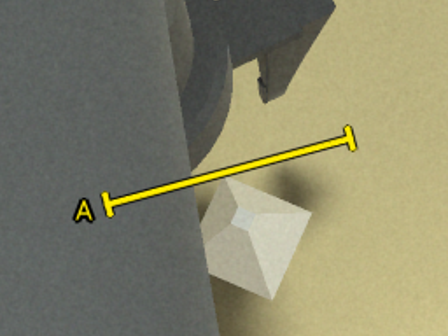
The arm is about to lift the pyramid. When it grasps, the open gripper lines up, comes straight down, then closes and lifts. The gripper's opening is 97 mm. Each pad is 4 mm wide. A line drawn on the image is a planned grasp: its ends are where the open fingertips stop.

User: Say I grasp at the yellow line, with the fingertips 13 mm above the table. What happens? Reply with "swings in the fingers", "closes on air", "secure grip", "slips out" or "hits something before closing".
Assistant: closes on air
